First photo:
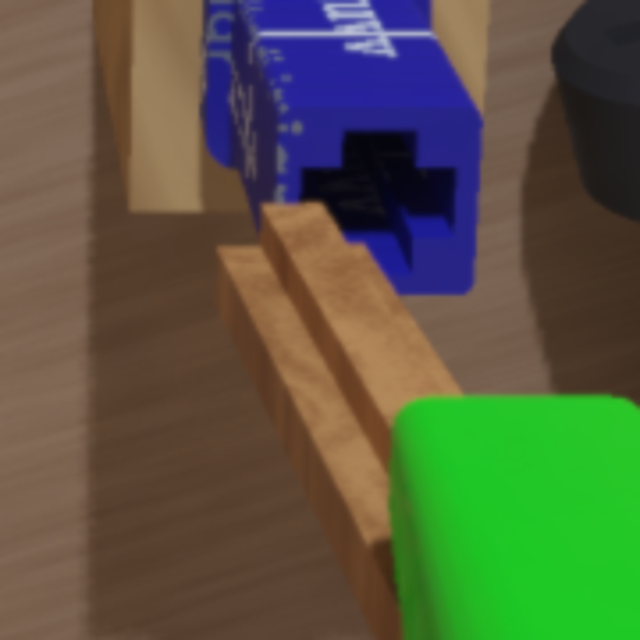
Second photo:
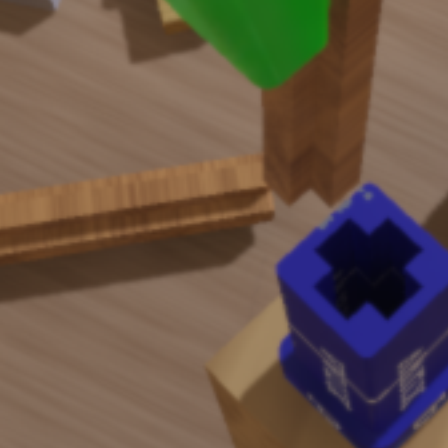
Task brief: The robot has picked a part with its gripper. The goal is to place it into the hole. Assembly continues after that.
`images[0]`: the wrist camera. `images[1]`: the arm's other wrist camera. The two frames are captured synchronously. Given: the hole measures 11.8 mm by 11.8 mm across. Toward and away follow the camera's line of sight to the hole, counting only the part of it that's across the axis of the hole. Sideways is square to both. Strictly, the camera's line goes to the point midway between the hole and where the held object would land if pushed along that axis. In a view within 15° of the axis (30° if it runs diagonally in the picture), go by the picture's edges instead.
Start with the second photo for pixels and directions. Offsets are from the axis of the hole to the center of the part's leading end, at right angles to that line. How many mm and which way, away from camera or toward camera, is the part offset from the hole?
7.4 mm away from the camera.

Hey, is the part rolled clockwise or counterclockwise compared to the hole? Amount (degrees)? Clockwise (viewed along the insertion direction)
0°

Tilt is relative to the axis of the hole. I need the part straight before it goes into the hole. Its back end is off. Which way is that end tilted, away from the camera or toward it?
Toward the camera.

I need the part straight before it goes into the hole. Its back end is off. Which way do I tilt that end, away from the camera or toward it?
Away from the camera.

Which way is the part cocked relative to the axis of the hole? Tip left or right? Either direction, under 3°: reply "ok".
left

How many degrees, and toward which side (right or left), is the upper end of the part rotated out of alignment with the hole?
5° to the right

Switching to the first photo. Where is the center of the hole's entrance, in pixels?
(377, 202)

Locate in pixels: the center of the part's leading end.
(287, 270)

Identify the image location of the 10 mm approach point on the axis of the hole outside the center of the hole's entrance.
(401, 259)

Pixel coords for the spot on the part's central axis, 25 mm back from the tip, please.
(380, 434)

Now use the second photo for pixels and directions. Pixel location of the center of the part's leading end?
(311, 164)

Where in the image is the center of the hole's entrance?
(368, 268)

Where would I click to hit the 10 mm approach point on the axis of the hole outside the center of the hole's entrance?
(364, 234)

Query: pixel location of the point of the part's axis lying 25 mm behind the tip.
(317, 62)

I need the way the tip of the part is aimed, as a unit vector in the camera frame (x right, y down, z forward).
[-0.08, 0.44, 0.89]

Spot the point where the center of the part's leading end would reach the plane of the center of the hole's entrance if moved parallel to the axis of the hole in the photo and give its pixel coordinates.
(319, 213)

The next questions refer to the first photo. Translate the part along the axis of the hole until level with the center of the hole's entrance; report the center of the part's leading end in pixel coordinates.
(262, 193)
